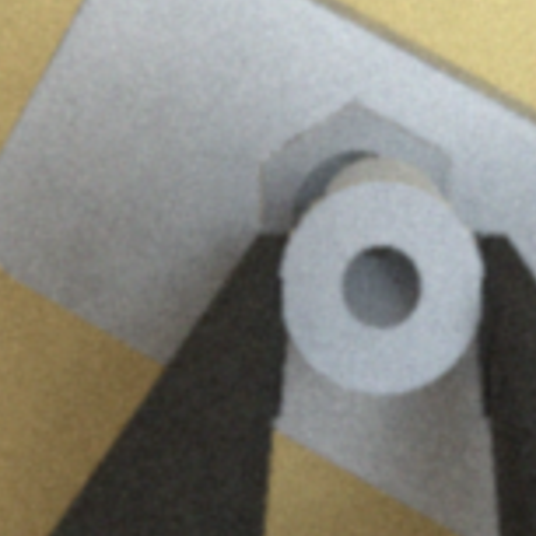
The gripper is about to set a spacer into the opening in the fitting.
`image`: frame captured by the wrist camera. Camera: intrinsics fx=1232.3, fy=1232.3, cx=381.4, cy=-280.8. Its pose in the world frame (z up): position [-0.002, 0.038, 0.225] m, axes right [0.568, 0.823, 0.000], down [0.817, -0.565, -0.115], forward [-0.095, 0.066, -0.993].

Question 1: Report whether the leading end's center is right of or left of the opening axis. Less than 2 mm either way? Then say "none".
right
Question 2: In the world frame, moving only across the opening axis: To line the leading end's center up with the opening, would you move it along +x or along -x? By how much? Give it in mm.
2 mm -x
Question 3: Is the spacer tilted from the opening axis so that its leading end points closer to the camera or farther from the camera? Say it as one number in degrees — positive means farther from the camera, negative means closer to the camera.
0
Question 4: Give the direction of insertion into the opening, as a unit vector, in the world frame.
[0.00, 0.00, -1.00]
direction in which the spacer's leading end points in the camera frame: [0.00, 0.12, 0.99]
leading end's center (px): [381, 222]
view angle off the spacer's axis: 16°
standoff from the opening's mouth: 2 mm
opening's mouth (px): [356, 217]
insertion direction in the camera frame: [0.00, 0.12, 0.99]
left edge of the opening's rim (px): [292, 214]
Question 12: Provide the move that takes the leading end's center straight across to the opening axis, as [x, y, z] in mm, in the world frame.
[-2.0, -2.6, 0.0]
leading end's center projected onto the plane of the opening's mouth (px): [381, 218]
